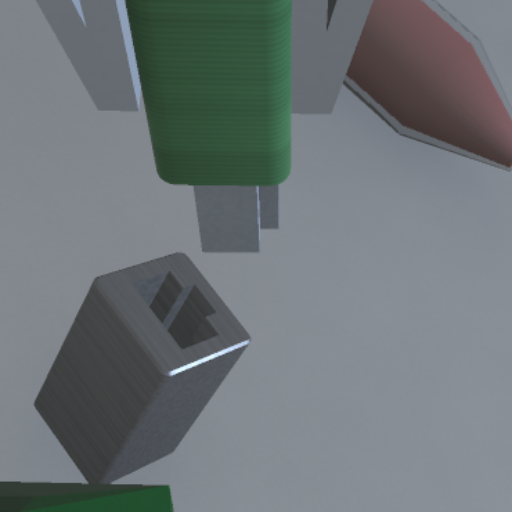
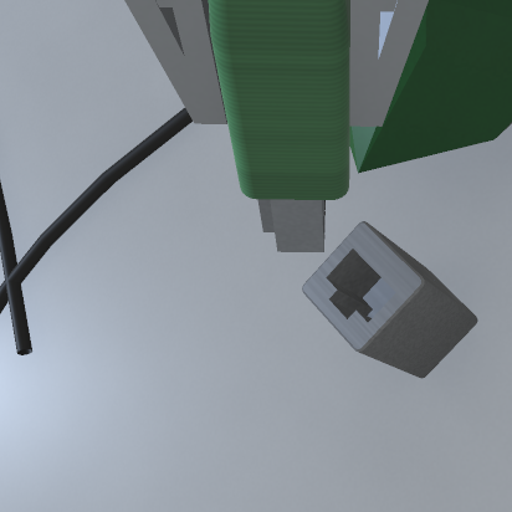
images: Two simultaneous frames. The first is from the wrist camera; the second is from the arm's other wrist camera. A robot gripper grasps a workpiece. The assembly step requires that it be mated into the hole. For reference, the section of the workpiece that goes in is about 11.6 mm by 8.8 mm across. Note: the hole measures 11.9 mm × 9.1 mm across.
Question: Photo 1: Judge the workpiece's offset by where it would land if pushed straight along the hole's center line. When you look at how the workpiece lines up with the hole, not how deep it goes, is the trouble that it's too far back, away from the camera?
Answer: No

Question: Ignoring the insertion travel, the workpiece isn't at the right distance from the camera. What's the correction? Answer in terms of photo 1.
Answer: Move it farther from the camera.

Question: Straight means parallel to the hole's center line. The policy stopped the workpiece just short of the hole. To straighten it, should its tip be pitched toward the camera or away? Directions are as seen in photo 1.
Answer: Its tip should be pitched toward the camera.

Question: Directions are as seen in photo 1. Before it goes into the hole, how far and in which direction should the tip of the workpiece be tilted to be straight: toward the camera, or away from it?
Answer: 21.9° toward the camera

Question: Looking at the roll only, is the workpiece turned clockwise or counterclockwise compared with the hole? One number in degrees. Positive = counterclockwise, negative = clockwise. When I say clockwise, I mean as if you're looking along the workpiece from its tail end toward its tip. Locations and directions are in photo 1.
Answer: -39.3

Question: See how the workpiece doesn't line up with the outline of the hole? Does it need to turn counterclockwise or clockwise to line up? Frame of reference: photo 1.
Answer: counterclockwise

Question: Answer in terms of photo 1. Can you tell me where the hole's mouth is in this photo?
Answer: (175, 309)

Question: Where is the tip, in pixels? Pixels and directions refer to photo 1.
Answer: (232, 212)

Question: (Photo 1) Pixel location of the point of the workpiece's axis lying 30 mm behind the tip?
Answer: (217, 22)

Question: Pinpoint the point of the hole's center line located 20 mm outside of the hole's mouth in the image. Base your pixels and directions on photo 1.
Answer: (234, 209)

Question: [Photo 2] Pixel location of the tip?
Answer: (302, 218)

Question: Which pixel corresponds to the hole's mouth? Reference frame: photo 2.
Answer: (360, 285)

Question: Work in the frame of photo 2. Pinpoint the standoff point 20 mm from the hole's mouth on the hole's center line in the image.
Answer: (303, 251)

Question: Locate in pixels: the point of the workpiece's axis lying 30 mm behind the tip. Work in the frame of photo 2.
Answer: (289, 68)

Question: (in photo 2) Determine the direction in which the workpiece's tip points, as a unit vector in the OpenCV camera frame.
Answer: [-0.03, 0.44, 0.90]

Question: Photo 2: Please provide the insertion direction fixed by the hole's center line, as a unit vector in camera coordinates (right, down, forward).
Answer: [0.41, 0.20, 0.89]

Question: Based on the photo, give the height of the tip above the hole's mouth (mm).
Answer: 22.7 mm

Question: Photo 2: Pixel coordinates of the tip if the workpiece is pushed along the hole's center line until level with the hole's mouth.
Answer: (367, 262)

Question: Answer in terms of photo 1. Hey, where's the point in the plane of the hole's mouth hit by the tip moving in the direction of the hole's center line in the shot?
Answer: (164, 327)

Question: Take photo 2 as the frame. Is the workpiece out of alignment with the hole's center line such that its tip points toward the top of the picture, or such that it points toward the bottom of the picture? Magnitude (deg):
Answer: Down, 13.6°

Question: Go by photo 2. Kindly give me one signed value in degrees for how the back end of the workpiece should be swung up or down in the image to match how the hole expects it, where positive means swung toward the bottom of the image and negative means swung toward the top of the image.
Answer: +13.6°
